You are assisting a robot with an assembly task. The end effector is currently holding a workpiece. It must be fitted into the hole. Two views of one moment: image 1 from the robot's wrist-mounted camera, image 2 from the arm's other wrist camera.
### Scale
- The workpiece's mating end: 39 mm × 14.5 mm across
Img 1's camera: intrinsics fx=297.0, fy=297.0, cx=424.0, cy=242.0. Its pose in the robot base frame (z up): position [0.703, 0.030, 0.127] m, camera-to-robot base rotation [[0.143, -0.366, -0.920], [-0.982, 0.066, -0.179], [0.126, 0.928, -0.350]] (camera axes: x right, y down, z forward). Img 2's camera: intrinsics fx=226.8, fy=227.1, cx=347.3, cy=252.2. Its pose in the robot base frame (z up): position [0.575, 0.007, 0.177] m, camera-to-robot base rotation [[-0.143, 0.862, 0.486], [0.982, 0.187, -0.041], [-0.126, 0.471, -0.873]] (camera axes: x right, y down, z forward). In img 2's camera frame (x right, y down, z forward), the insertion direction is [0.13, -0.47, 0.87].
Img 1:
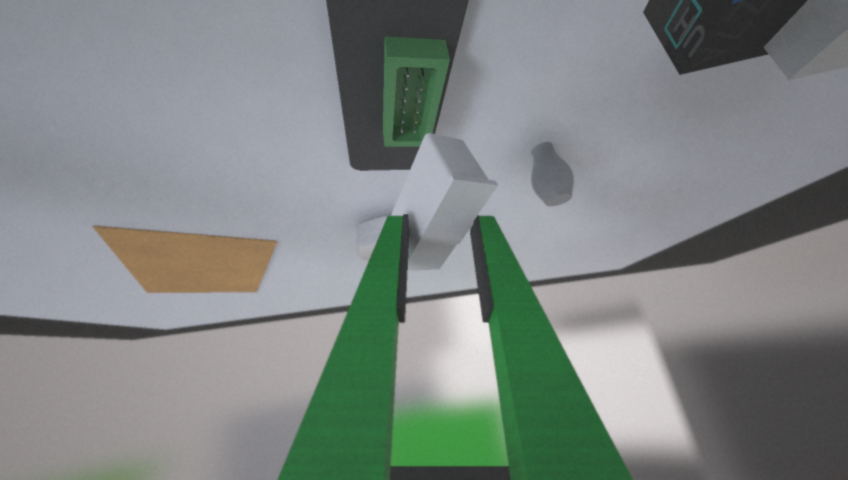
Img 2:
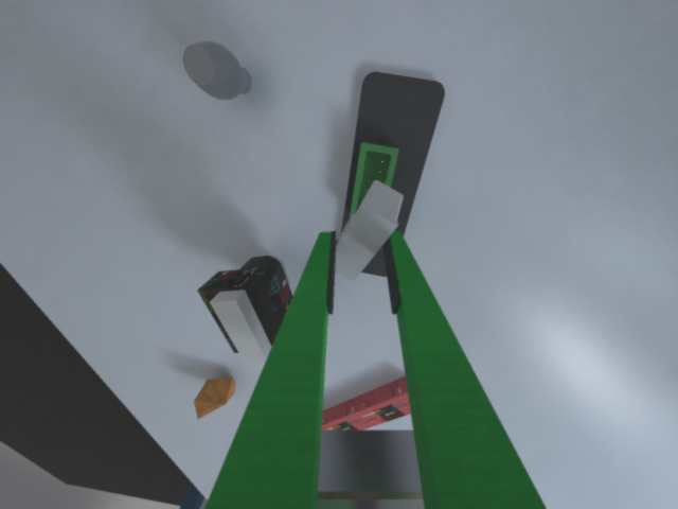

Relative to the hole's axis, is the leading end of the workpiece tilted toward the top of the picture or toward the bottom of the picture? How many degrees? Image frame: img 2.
up, 15°
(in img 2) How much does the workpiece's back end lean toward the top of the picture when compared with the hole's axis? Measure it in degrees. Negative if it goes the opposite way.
-15
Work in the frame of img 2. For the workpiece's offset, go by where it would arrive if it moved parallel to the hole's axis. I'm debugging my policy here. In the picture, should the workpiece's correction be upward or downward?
Upward
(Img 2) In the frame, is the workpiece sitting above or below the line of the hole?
Below
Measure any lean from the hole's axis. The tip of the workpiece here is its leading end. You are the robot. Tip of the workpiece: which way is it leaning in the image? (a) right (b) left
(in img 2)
a
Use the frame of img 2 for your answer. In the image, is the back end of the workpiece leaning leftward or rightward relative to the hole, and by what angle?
Leftward, 11°
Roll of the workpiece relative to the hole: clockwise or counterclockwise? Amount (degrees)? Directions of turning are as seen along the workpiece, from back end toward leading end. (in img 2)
clockwise, 18°
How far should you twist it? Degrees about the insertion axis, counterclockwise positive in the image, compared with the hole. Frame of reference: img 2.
+18
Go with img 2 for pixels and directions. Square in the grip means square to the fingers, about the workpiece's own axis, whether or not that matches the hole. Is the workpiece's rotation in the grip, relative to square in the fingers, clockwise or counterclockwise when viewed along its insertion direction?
Clockwise
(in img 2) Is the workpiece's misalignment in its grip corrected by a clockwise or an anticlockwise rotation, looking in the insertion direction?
Anticlockwise
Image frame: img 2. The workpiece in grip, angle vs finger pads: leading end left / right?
right
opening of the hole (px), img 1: (412, 109)
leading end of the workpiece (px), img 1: (423, 184)
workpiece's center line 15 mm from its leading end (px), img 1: (436, 214)
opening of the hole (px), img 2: (372, 186)
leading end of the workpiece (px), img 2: (369, 218)
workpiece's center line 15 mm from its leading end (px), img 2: (361, 237)
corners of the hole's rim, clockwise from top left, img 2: (366, 150), (391, 154), (377, 218), (355, 213)
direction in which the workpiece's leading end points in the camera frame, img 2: [0.30, -0.66, 0.69]
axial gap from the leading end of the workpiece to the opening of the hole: 4.11 cm
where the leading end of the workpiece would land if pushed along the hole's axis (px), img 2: (372, 197)
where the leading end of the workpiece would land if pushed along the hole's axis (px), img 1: (410, 97)
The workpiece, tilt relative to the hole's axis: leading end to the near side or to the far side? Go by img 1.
far side
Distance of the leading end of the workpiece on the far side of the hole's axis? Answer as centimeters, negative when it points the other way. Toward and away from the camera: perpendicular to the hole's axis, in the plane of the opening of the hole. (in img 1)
-0.68
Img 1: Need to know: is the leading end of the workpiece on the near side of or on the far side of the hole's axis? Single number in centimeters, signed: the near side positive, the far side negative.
0.68
